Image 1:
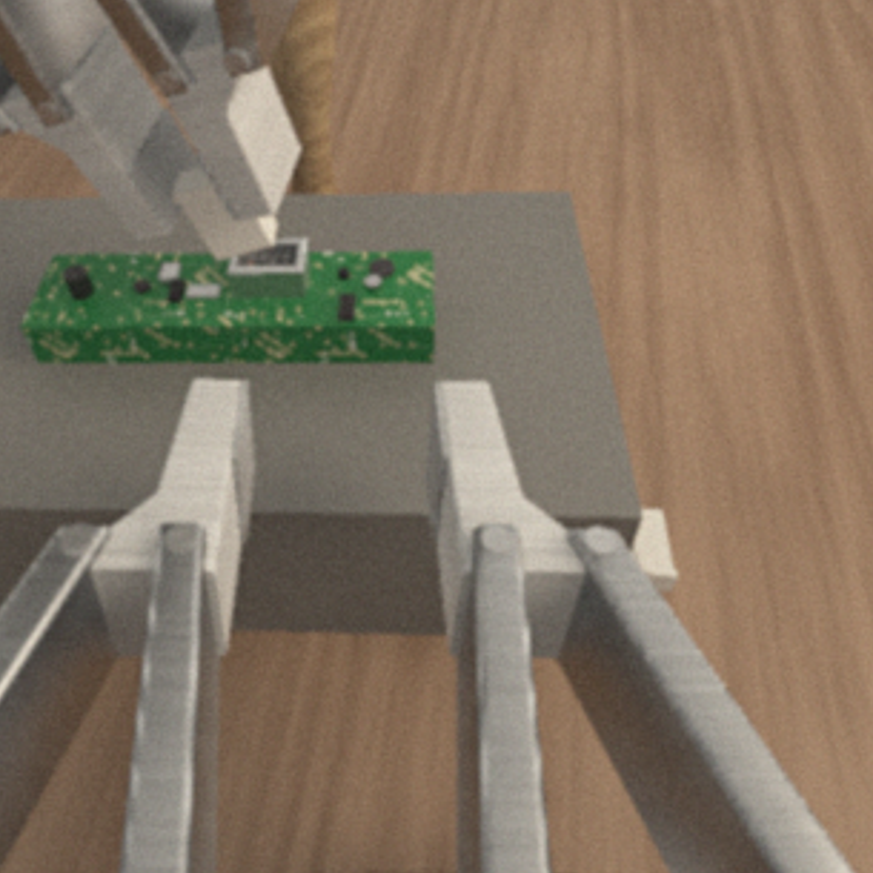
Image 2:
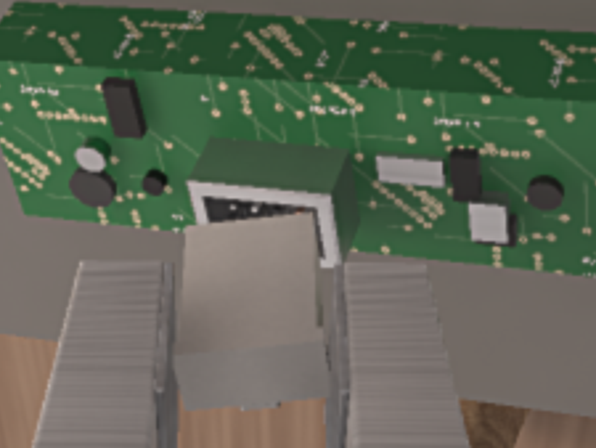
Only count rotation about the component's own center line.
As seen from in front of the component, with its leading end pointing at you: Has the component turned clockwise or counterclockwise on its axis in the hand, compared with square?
Clockwise
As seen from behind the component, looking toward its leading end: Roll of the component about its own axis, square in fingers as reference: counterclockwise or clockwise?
Counterclockwise
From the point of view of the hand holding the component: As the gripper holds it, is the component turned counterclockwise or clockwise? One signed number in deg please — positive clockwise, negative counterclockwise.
-9
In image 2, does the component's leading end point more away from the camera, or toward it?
Away
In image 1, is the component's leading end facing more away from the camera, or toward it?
Away
